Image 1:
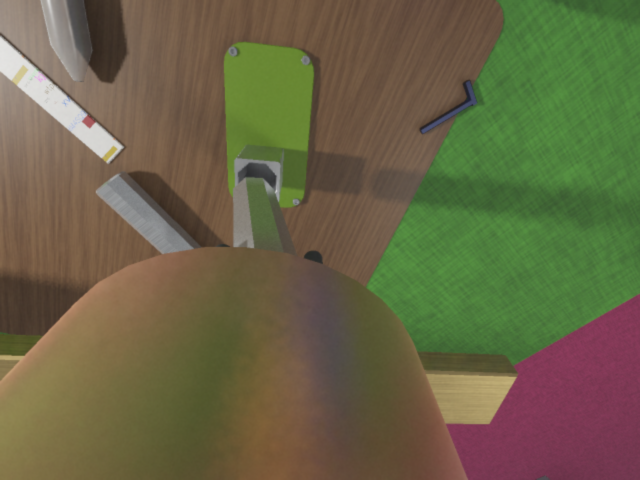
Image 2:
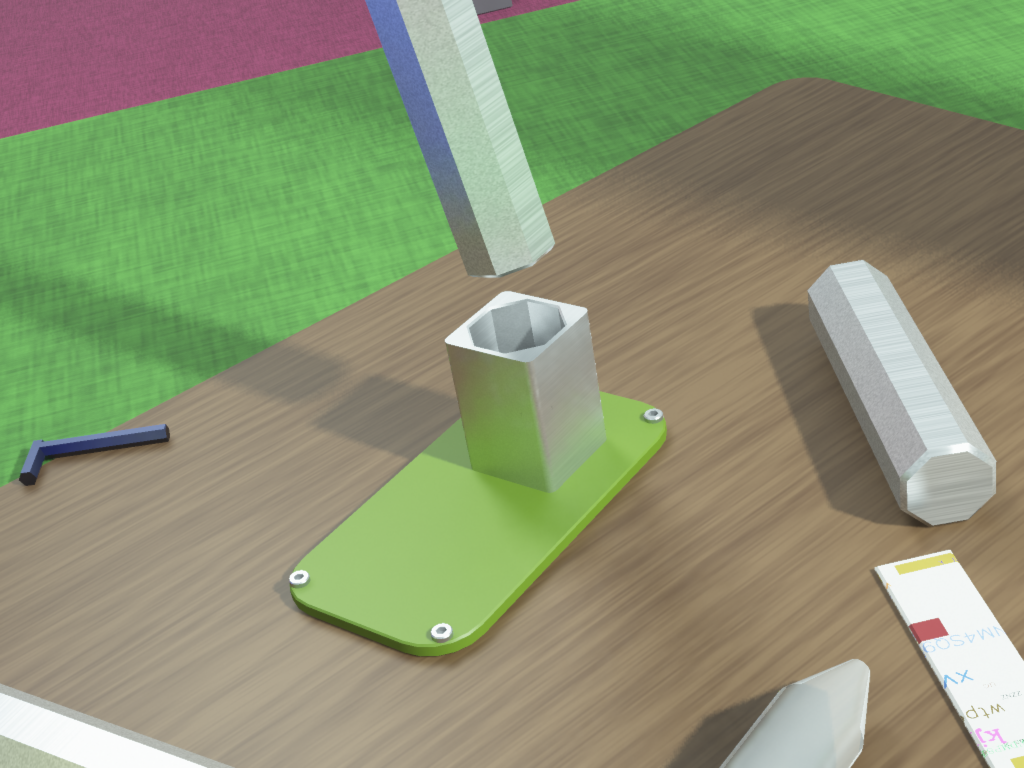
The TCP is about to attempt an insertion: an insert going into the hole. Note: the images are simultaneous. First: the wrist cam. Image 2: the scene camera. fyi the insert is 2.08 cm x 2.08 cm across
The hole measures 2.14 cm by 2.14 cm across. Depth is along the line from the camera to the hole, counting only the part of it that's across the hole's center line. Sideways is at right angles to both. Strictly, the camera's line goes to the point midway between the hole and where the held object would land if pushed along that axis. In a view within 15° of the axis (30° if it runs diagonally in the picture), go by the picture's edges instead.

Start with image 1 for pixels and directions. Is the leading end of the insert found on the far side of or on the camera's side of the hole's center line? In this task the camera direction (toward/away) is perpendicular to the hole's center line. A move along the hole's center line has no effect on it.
far side
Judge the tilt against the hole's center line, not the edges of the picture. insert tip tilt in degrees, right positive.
-9
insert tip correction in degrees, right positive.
9
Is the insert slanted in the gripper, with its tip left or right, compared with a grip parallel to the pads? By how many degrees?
left, 11°
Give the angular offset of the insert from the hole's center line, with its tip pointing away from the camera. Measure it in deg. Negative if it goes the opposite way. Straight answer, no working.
5
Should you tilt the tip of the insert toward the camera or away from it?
toward
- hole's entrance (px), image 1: (257, 182)
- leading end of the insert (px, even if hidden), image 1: (253, 196)
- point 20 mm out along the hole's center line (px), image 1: (252, 194)
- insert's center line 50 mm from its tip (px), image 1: (260, 238)
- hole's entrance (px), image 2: (516, 325)
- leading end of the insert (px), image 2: (510, 257)
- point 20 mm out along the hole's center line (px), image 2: (502, 249)
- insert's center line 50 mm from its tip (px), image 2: (436, 51)
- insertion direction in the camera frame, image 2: [0.15, 0.83, 0.53]
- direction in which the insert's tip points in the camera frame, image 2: [0.31, 0.84, 0.44]
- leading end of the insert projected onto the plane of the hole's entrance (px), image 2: (521, 320)
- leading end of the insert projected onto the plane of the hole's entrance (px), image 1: (257, 186)
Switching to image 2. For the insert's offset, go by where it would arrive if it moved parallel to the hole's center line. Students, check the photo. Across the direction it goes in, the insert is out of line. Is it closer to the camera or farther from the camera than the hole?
Farther
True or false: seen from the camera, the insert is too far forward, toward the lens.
False
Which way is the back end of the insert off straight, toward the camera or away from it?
Away from the camera, by 6°.
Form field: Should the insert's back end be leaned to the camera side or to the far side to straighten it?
The back end should be leaned 6° to the camera side.
